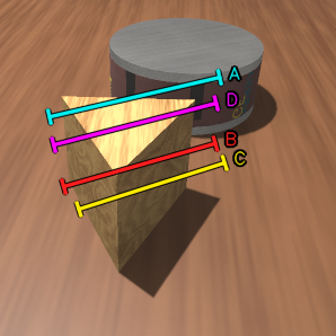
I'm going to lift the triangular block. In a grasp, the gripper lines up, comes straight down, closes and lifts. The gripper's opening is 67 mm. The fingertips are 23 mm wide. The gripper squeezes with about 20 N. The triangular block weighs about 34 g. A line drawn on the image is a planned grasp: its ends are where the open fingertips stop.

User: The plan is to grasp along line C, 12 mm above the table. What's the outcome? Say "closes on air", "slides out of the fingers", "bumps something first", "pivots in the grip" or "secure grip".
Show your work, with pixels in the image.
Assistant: Open fingertips: (78, 209) and (224, 162)
Way in: clear.
The fingers overlap it by 32 mm from their tips.
Width at the pads: 45 mm
Once gripped, the pads press on it head-on.
Weight: about 34 g
Center of mass: (124, 167), 7 mm horizontally from the middle of where it's gripped
The pads can hold that.
Answer: secure grip
